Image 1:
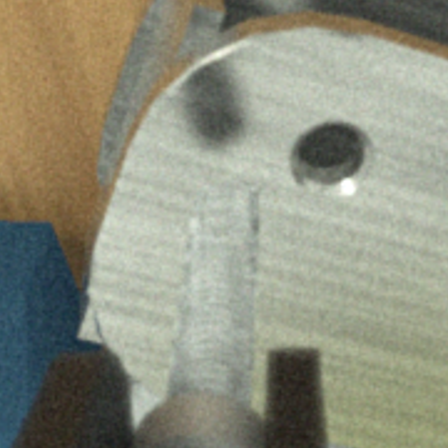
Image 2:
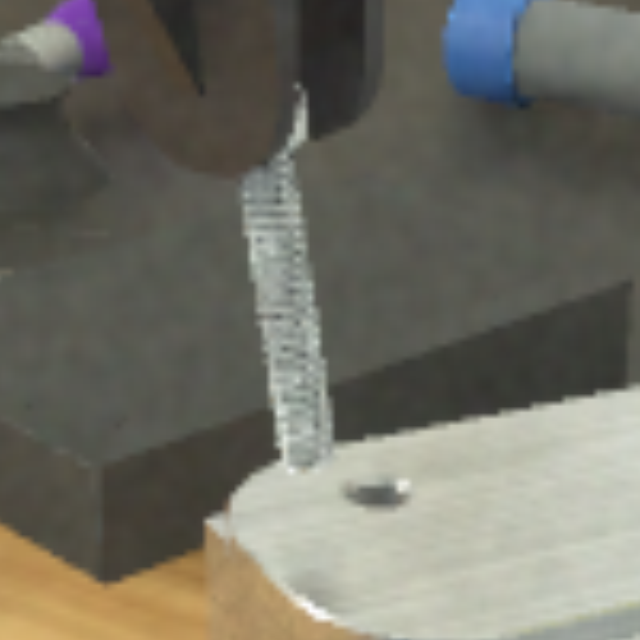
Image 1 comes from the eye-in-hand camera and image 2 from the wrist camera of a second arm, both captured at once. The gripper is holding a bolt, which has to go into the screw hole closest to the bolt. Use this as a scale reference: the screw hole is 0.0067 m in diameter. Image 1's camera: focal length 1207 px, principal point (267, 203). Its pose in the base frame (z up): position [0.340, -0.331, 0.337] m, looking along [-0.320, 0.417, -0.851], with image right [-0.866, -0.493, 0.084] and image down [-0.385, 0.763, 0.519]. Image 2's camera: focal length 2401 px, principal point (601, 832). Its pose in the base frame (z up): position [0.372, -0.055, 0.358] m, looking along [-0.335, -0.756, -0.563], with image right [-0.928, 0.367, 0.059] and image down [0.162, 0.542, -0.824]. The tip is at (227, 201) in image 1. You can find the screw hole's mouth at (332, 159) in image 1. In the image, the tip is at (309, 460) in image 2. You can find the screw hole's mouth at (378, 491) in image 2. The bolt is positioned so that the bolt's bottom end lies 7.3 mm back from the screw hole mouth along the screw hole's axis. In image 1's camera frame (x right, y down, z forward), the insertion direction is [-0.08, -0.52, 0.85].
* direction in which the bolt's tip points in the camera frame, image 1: [0.01, -0.45, 0.89]
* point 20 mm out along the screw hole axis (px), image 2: (379, 323)
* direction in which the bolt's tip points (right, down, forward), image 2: [0.06, 0.81, 0.59]
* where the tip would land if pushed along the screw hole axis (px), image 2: (310, 521)
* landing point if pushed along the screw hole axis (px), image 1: (222, 161)

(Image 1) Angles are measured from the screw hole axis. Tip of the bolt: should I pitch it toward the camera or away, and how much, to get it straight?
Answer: Toward, 5.2°

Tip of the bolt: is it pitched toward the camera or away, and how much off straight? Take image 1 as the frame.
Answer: Away, 5.2°

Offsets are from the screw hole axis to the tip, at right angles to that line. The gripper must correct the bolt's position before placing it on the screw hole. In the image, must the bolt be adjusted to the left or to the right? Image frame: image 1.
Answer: To the right

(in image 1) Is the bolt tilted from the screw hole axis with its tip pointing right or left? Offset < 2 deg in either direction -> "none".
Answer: right

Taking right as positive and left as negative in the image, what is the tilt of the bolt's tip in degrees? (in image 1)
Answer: 4.8°

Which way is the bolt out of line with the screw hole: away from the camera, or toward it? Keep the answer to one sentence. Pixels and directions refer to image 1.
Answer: It is out of line toward the camera.

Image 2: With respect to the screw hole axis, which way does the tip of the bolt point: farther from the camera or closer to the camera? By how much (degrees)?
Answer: farther, 1.0 deg
